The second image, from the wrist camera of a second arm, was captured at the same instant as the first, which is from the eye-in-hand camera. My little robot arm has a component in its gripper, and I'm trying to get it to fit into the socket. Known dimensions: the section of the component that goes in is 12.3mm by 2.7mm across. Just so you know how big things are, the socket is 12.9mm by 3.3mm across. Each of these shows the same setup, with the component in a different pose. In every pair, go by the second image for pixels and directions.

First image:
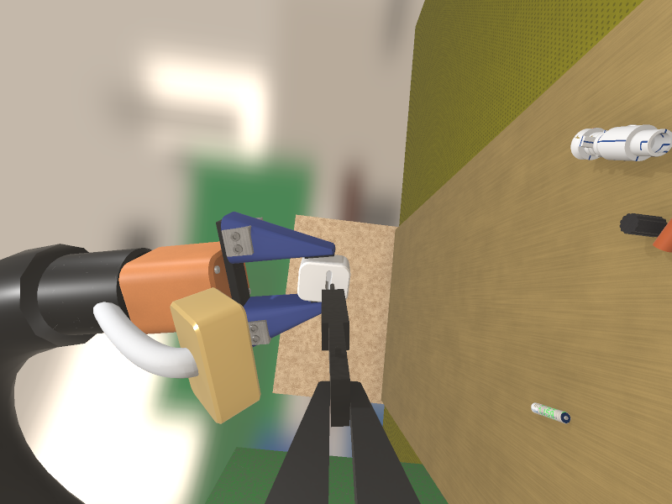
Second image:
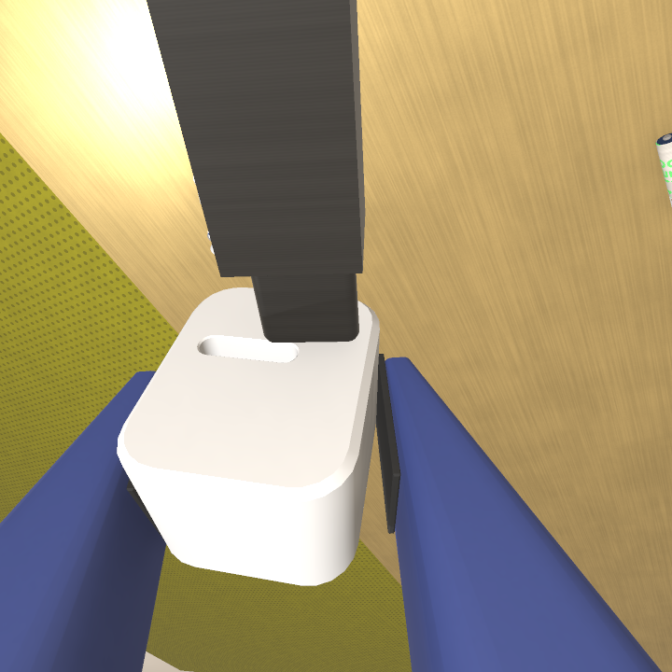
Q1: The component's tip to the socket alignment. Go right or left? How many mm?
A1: 8 mm left
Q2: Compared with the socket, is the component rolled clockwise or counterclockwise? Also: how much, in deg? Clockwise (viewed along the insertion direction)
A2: 6° counterclockwise
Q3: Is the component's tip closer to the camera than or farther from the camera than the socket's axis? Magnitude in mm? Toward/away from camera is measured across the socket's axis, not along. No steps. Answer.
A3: 0 mm
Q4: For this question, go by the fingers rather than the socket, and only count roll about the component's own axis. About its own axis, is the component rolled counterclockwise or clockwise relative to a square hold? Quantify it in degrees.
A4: 2° counterclockwise
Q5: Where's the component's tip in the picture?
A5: (311, 335)

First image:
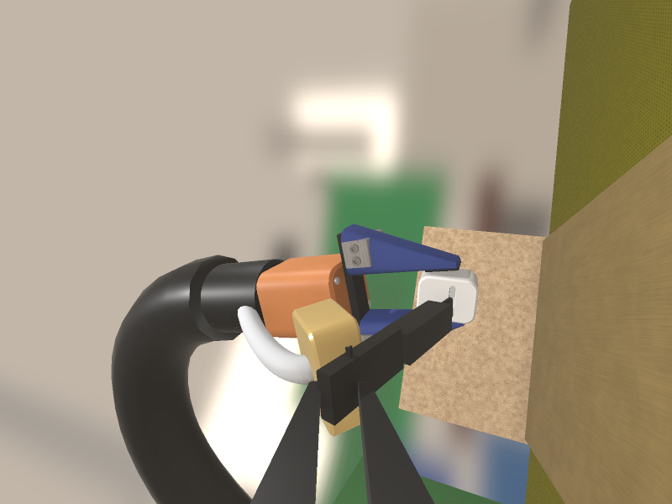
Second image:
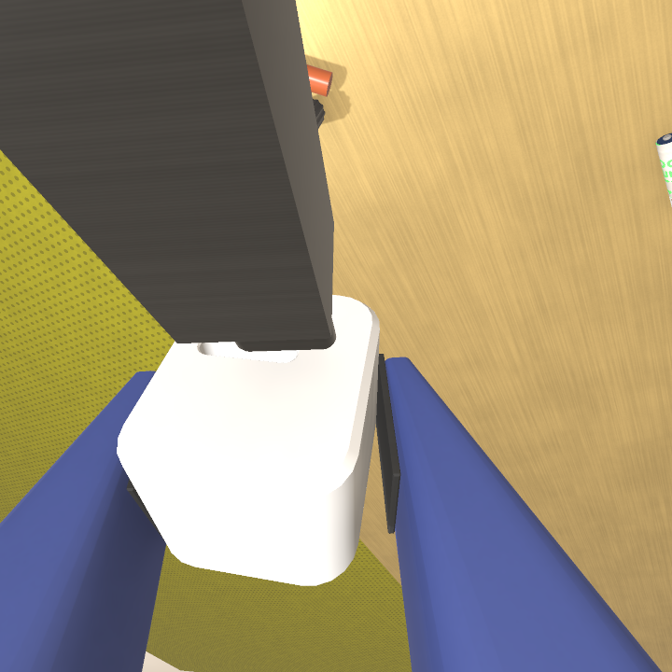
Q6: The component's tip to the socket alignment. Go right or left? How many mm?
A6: 5 mm left
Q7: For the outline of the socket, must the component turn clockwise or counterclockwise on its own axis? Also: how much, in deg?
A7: 8° clockwise
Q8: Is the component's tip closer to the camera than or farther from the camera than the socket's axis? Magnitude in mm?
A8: 2 mm closer
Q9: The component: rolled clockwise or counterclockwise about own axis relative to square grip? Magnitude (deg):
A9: 8° counterclockwise
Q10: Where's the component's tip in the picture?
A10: (286, 340)

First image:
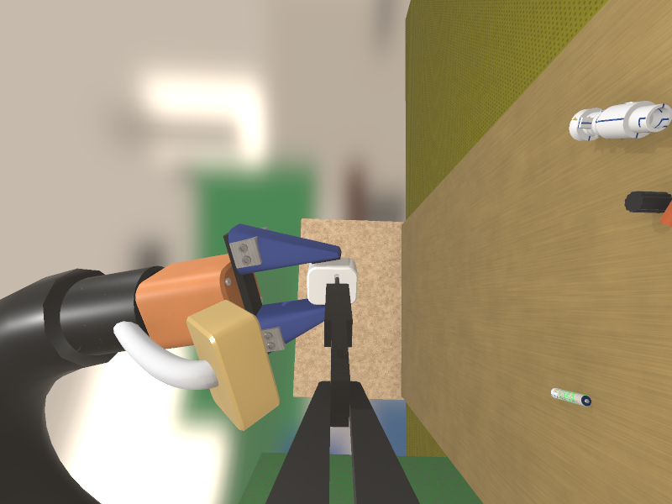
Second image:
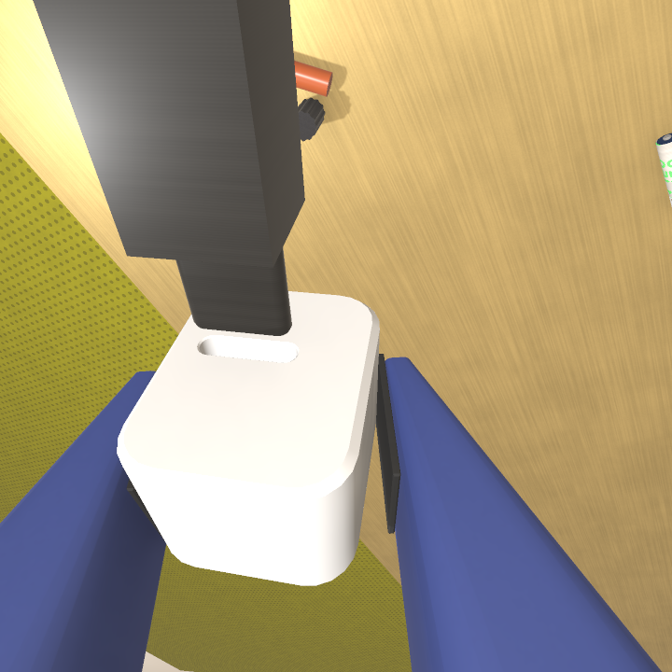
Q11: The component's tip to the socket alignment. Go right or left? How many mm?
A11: 0 mm
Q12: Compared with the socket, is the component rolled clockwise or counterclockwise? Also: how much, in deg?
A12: 0°
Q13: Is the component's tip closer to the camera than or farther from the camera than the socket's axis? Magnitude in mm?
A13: 0 mm
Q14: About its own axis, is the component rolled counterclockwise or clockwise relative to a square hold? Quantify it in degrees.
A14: 0°
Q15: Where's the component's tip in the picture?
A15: (243, 325)

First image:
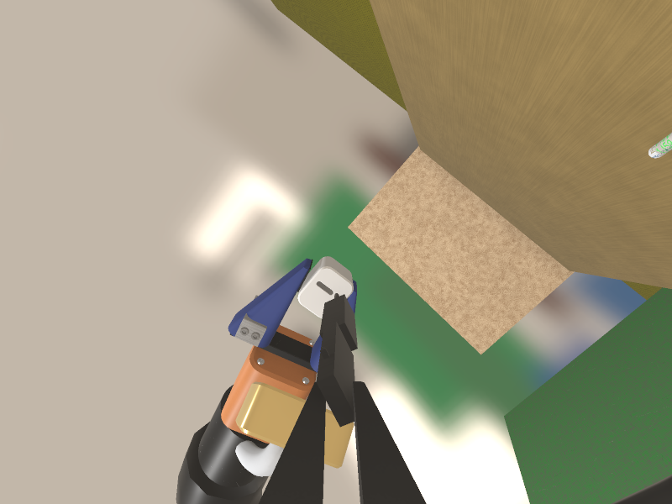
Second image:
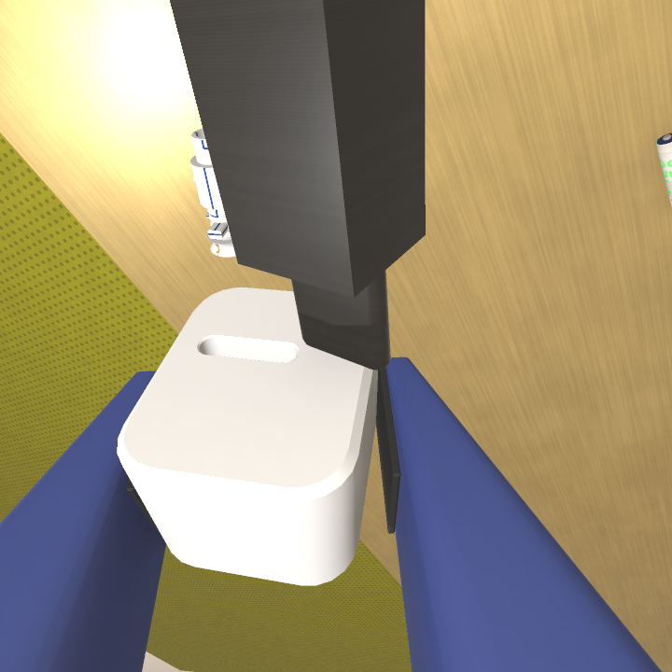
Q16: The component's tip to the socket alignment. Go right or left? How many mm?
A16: 12 mm left
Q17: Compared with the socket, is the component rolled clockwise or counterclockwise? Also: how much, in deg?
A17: 25° clockwise
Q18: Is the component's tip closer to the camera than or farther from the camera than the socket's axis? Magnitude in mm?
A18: 4 mm closer
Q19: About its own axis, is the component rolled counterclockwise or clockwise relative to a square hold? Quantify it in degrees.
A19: 26° counterclockwise
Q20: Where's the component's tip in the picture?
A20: (345, 350)
